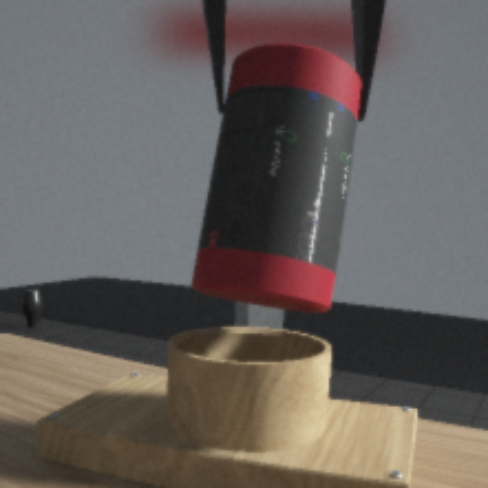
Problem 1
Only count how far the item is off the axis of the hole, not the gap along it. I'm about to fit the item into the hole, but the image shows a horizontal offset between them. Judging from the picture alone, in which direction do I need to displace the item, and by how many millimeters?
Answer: Left, 3.7 mm.

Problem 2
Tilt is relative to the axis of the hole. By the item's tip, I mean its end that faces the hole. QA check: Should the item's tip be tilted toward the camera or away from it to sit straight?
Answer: The tip should be tilted 13° away from the camera.

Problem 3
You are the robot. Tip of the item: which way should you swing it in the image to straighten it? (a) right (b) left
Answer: a
